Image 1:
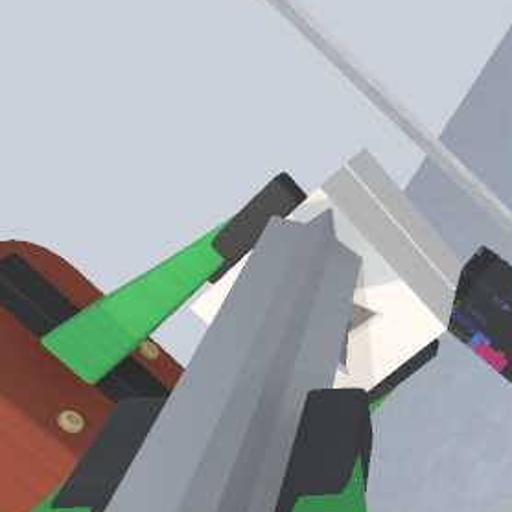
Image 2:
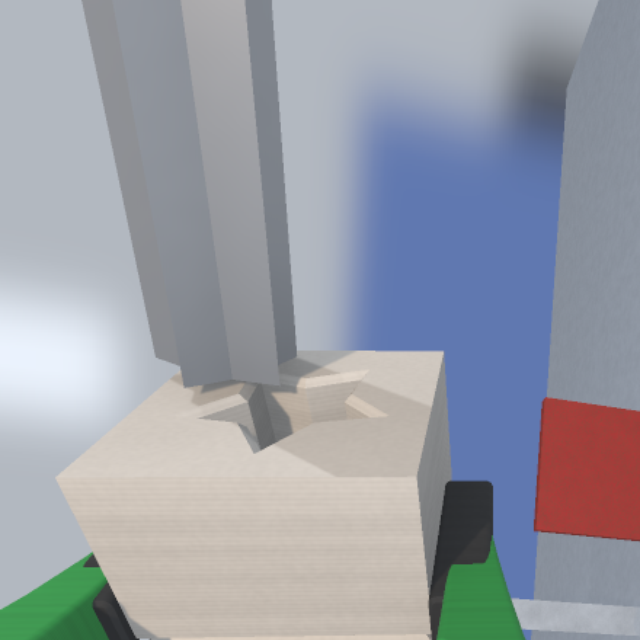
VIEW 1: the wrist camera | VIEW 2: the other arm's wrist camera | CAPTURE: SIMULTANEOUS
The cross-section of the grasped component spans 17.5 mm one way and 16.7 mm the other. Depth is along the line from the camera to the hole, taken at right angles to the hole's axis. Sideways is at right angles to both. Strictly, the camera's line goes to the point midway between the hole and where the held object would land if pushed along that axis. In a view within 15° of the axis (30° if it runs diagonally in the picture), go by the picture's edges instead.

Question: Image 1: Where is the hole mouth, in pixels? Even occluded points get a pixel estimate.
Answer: (318, 318)
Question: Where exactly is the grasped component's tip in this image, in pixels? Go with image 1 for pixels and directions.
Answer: (312, 250)
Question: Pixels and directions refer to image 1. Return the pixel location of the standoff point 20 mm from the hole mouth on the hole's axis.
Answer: (291, 358)
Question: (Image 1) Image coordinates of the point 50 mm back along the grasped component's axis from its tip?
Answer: (259, 386)
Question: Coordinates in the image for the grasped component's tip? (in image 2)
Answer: (230, 364)
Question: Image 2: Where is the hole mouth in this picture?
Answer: (290, 401)
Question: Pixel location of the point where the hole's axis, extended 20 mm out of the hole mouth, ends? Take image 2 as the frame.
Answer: (250, 222)
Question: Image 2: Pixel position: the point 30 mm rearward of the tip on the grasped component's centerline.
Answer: (193, 92)
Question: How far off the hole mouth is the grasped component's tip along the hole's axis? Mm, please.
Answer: 1.1 mm
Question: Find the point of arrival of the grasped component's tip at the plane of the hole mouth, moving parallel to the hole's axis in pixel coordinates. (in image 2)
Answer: (232, 372)
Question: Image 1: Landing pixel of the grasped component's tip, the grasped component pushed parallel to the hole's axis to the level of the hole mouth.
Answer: (313, 248)
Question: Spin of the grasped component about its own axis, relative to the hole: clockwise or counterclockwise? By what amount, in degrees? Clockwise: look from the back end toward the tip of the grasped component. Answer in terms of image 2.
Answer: Clockwise, 14°
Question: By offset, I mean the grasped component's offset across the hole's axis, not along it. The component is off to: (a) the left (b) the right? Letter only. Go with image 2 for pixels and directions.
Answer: a
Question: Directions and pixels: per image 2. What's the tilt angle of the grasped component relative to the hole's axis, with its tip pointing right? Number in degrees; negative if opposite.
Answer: -7
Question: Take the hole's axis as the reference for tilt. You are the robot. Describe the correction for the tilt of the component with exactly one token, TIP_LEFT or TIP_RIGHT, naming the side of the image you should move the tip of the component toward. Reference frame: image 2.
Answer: TIP_RIGHT
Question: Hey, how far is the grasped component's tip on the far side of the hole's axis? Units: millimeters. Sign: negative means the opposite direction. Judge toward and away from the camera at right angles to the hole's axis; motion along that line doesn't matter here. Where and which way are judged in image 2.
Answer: 12.5
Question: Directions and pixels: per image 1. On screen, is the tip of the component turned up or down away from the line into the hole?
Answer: up
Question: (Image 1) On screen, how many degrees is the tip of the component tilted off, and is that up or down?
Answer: 5°, up
